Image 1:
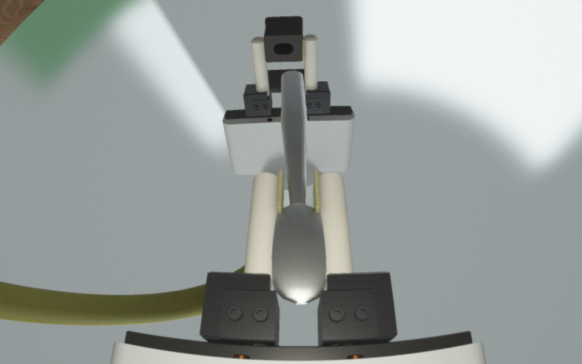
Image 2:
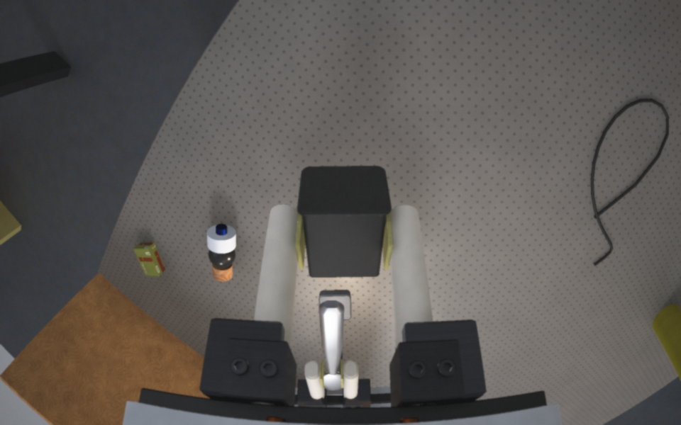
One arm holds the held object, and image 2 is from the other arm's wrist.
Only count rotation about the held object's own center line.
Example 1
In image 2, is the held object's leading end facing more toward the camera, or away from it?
toward
